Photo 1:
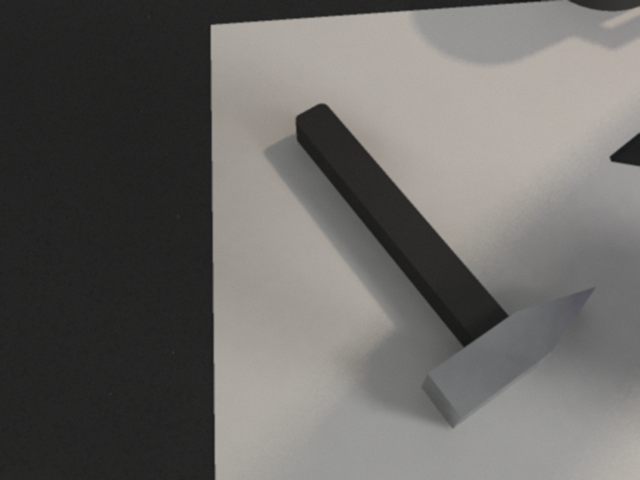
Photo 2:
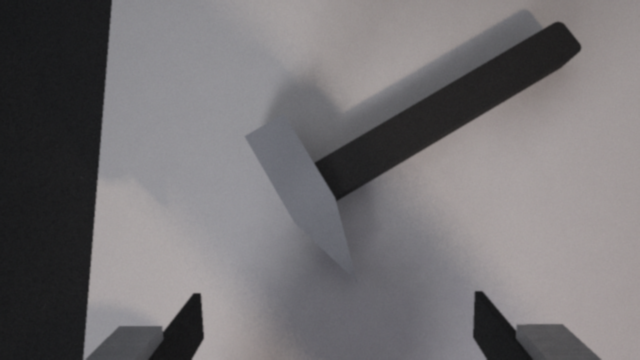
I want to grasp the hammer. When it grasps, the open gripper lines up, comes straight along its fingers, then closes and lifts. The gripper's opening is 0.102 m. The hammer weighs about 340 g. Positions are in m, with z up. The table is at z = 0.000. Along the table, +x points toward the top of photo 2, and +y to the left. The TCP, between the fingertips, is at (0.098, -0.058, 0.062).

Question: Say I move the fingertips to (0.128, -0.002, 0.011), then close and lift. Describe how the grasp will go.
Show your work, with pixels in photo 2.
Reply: Open fingertips: (131, 241) and (326, 239)
Their height above the table: 0.011 m
Way in: a finger hits the hammer at (331, 256).
Answer: A finger hits the hammer on the way in.
